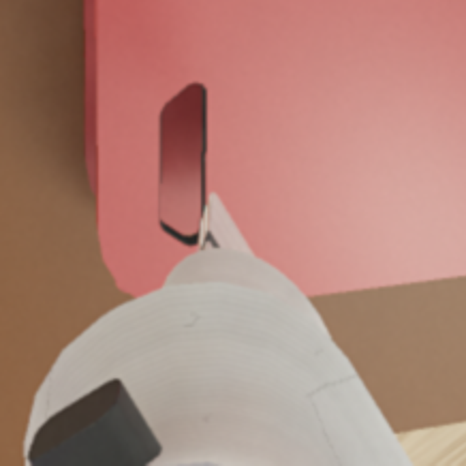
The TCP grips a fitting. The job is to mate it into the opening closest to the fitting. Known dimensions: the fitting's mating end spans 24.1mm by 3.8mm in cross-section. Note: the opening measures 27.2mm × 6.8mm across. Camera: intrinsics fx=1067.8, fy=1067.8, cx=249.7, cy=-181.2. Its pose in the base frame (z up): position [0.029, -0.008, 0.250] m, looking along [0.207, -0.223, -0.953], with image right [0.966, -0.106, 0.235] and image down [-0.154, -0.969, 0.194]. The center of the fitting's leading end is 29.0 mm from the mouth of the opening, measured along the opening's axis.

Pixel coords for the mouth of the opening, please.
x=183, y=166

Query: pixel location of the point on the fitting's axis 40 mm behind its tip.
x=249, y=459

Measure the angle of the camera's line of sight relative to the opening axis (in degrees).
31 degrees

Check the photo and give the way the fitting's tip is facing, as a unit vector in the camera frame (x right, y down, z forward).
[0.00, 0.00, 1.00]

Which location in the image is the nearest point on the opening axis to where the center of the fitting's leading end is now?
x=222, y=279

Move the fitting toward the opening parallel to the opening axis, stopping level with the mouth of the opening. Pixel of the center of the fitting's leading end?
x=206, y=163

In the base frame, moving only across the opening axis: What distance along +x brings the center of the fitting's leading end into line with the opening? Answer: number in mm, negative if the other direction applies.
-3.7

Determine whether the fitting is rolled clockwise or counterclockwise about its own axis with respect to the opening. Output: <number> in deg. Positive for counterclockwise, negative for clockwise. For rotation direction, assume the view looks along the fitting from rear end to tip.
+32

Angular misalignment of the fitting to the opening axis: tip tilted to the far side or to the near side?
Far side

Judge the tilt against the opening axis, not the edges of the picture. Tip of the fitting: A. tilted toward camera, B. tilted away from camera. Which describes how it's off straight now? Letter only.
B

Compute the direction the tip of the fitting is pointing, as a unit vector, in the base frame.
[0.21, -0.22, -0.95]

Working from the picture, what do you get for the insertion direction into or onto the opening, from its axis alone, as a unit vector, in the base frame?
[0.00, 0.00, -1.00]

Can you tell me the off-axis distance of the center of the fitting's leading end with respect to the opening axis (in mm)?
3.7 mm
